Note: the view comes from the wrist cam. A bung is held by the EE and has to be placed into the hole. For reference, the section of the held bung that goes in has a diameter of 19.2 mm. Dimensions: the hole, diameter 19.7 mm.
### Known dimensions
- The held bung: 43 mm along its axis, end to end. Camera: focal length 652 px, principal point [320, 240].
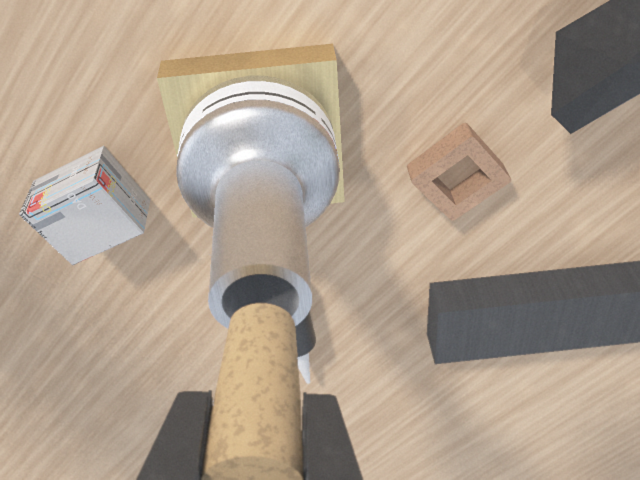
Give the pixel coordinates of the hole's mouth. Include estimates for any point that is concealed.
[260, 301]
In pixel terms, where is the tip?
[262, 326]
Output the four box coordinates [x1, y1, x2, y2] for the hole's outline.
[221, 273, 299, 327]
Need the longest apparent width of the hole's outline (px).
78 px
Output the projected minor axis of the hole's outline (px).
54 px
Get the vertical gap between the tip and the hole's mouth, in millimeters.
5.1 mm
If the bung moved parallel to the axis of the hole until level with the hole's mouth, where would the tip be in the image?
[262, 311]
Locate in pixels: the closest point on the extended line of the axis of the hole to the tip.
[260, 316]
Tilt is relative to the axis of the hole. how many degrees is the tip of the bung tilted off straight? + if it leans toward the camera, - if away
-1.9°
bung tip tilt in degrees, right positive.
3.2
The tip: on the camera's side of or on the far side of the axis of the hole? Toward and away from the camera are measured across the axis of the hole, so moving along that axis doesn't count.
far side
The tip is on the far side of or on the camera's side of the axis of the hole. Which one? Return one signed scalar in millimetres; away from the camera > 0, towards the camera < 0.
3.7
